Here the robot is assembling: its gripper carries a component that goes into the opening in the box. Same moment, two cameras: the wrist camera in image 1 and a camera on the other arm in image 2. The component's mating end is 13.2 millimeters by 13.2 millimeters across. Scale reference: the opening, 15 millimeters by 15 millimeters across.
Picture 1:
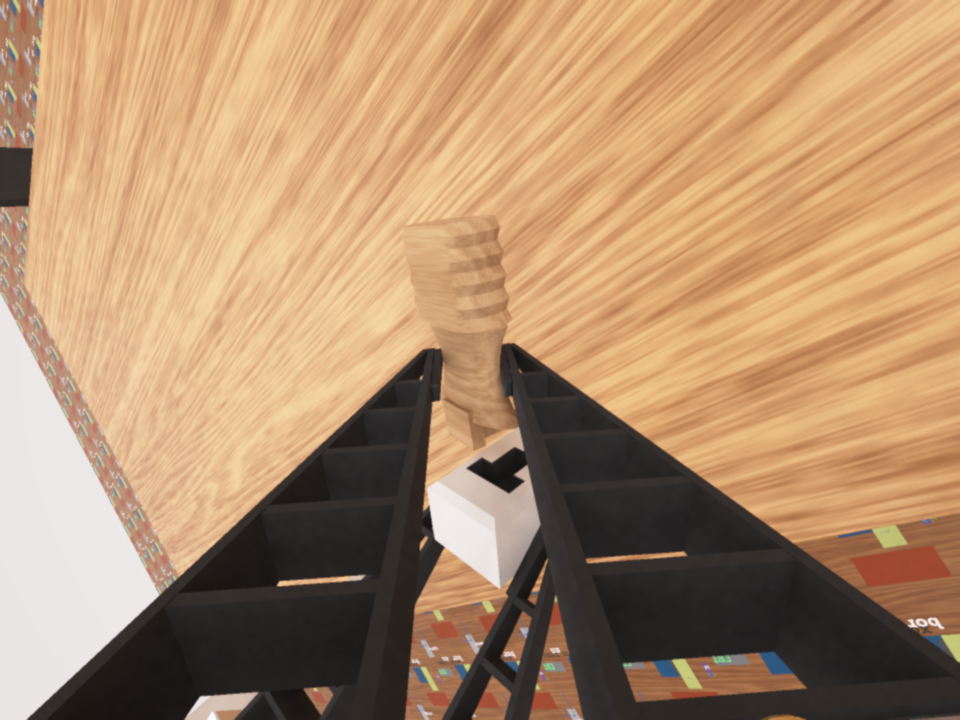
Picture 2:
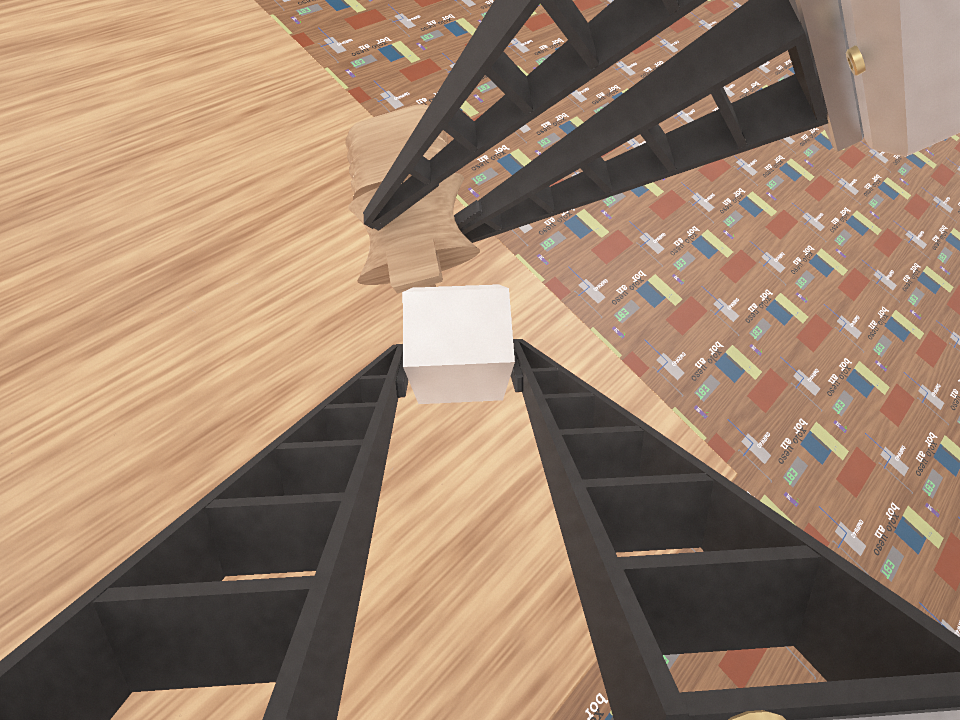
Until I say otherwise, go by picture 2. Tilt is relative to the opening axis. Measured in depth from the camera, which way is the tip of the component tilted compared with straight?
Toward the camera

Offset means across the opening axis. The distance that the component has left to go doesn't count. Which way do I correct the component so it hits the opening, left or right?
right

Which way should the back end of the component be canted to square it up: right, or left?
It should be canted right.
